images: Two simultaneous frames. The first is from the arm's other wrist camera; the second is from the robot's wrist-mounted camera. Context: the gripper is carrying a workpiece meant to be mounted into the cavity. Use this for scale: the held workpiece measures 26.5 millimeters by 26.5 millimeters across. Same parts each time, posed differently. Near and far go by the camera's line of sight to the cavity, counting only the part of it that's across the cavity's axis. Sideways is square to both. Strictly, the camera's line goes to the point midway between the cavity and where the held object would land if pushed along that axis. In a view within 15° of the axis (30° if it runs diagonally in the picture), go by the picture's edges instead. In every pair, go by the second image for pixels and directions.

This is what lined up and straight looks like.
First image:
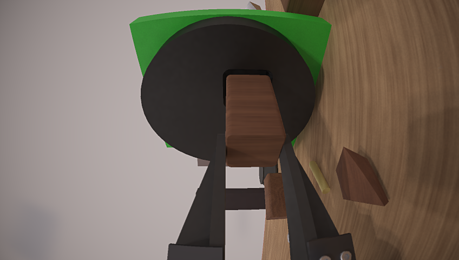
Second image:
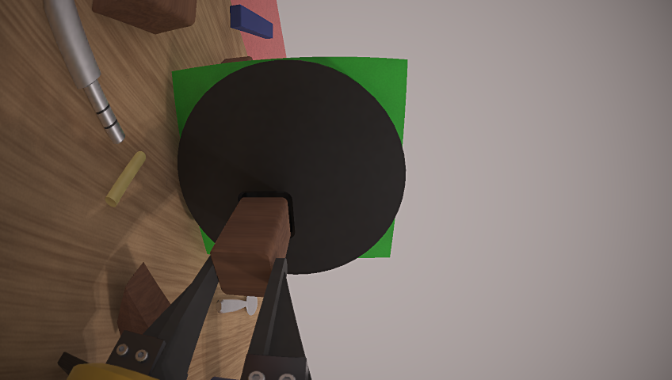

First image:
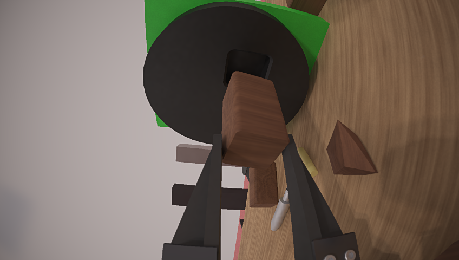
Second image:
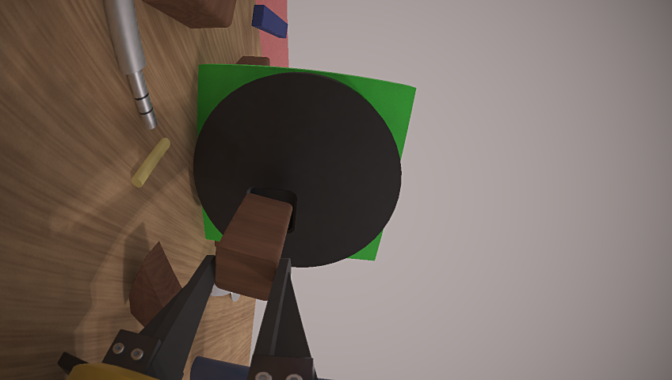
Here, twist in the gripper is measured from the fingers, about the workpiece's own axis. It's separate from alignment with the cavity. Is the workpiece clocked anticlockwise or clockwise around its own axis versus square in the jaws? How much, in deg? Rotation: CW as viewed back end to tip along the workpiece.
clockwise, 17°

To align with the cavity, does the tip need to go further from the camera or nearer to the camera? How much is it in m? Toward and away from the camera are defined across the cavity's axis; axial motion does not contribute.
further, 0.0051 m

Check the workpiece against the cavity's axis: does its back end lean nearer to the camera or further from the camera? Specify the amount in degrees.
0°
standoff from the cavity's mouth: 0.0171 m

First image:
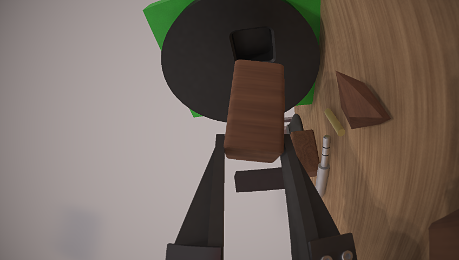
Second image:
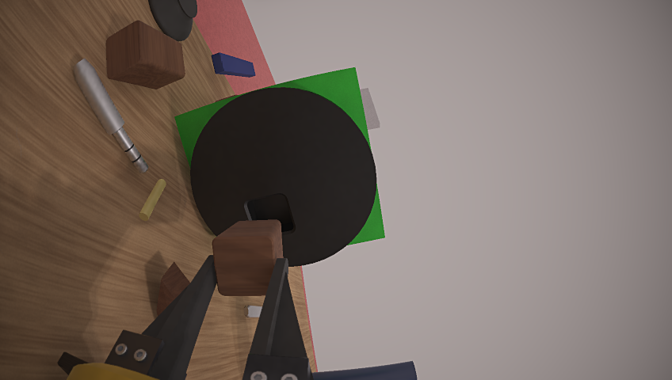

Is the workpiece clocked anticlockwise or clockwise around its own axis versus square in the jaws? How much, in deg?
anticlockwise, 2°

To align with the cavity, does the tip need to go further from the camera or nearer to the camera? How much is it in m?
further, 0.0002 m

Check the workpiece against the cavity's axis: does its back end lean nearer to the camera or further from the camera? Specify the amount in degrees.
nearer, 19°
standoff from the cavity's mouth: 0.0343 m

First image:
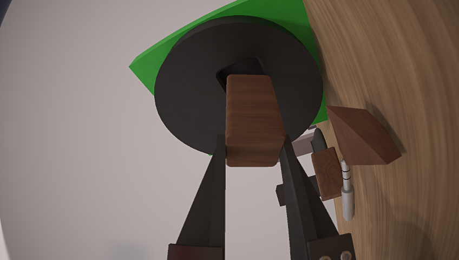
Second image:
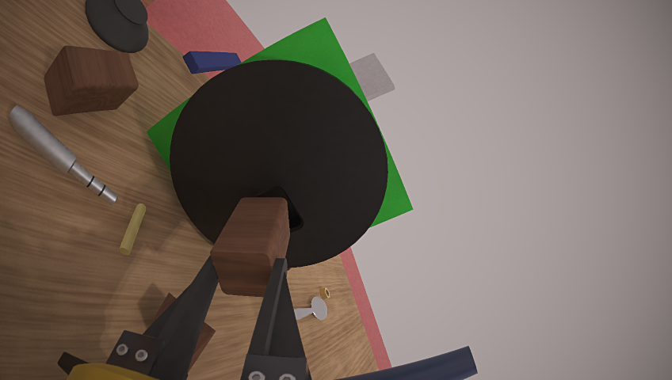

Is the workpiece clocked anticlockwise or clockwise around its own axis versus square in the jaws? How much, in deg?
0°

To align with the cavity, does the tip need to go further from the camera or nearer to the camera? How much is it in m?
further, 0.0018 m

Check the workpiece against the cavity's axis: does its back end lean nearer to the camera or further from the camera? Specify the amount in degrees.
0°
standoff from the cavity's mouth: 0.0076 m
